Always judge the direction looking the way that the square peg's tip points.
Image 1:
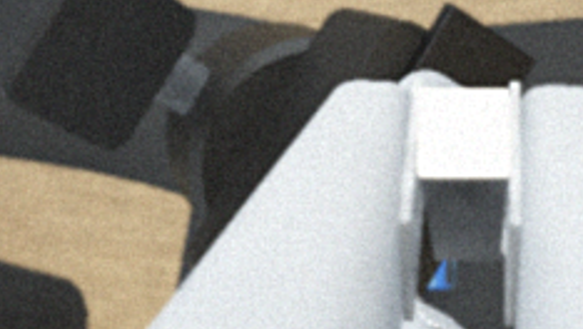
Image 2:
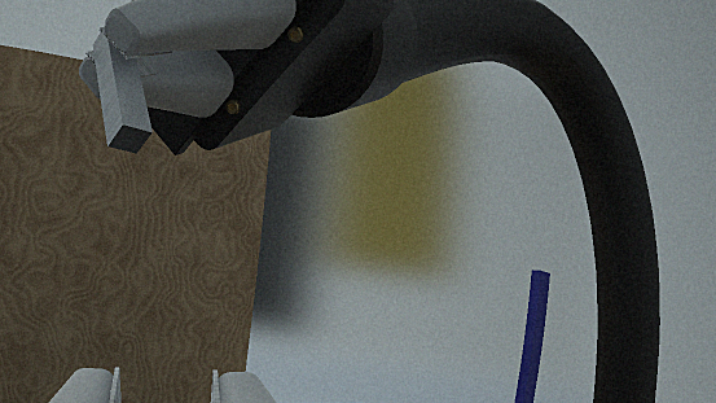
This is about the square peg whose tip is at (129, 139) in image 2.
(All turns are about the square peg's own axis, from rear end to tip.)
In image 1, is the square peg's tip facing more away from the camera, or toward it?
Away
